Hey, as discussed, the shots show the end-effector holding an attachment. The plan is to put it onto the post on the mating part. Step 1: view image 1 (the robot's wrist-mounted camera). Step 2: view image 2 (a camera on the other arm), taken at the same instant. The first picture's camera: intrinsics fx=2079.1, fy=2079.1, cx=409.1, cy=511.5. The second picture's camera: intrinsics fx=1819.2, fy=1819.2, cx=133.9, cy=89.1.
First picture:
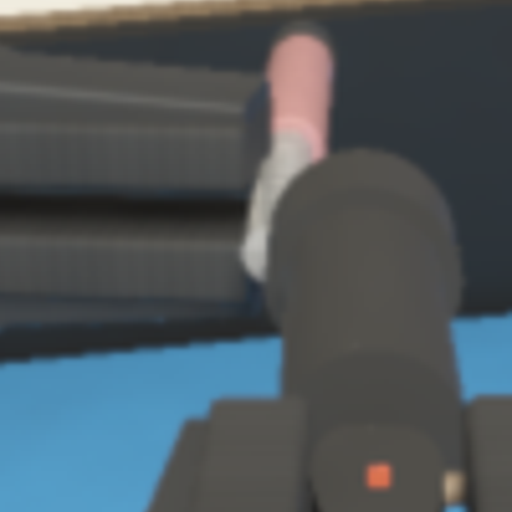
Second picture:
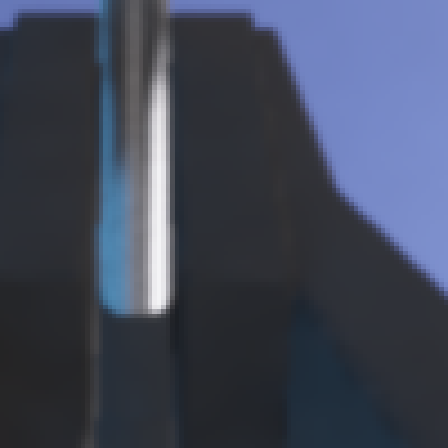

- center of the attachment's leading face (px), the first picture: [360, 240]
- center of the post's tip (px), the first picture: [272, 254]
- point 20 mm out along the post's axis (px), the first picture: [262, 326]
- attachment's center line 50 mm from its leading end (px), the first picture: [373, 442]
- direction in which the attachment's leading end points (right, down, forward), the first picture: [-0.04, -0.41, 0.91]
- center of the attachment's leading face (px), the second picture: [150, 238]
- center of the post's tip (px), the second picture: [134, 293]
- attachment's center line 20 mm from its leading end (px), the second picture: [150, 407]
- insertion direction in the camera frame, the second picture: [0.00, -0.85, -0.53]
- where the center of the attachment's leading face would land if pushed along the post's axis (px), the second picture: [150, 235]
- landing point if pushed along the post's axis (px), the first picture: [360, 238]

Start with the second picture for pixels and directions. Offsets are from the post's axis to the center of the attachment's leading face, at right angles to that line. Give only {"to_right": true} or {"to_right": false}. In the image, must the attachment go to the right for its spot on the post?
{"to_right": false}

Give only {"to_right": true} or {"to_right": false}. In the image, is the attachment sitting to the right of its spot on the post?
{"to_right": true}

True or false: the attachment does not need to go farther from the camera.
True
